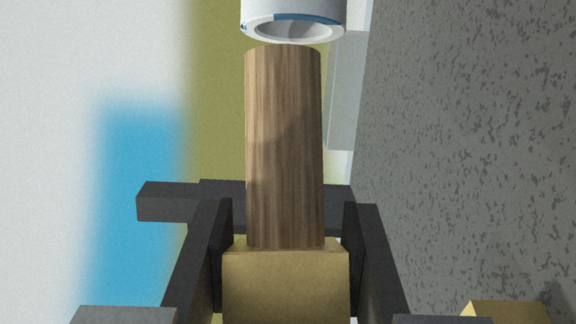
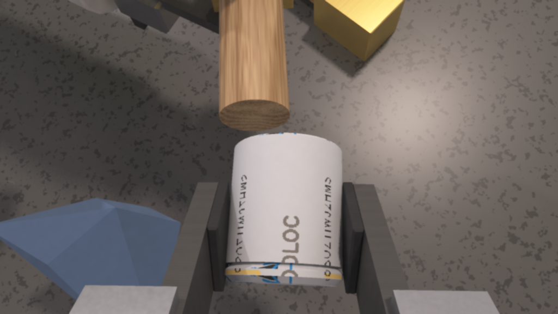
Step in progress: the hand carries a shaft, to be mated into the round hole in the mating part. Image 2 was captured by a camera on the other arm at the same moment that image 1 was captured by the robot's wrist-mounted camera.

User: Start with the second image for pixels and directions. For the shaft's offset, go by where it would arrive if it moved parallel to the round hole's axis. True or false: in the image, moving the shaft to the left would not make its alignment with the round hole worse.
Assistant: False

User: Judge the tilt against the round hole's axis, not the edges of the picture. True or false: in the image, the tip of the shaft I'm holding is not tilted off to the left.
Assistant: True

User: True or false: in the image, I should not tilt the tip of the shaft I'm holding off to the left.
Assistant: False

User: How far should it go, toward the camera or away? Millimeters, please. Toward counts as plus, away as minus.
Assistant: -2 mm

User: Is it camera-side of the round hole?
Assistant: Yes.

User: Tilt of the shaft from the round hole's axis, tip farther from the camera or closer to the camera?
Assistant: closer

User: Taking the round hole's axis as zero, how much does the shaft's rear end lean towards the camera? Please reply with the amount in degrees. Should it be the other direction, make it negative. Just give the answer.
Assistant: -2.9
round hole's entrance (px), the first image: [293, 31]
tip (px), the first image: [282, 56]
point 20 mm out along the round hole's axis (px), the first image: [291, 107]
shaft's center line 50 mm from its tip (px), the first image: [286, 263]
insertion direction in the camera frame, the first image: [0.03, -1.00, -0.03]
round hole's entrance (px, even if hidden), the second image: [288, 151]
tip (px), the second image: [254, 116]
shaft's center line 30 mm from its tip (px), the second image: [251, 22]
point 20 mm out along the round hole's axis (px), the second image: [290, 83]
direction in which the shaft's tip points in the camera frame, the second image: [0.05, 0.94, -0.35]
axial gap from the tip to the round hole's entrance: 9 mm
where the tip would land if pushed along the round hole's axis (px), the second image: [252, 147]
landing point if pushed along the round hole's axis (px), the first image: [283, 21]

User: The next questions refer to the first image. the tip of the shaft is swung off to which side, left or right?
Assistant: left
